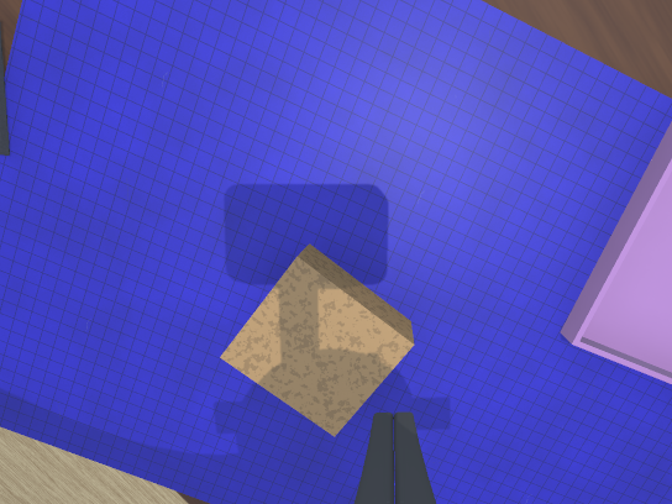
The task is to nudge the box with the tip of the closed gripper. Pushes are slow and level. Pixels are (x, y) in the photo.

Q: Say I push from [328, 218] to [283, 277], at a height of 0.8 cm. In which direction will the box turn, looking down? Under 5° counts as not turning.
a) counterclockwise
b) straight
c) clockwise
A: a
